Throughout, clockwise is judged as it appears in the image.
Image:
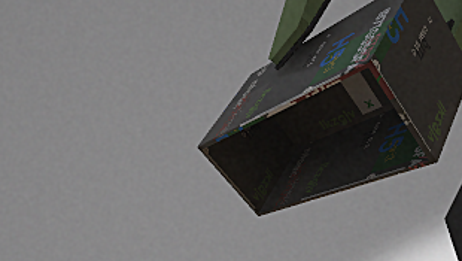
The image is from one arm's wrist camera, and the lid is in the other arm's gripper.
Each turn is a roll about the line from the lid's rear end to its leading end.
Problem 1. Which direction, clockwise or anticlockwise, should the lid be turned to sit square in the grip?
Anticlockwise
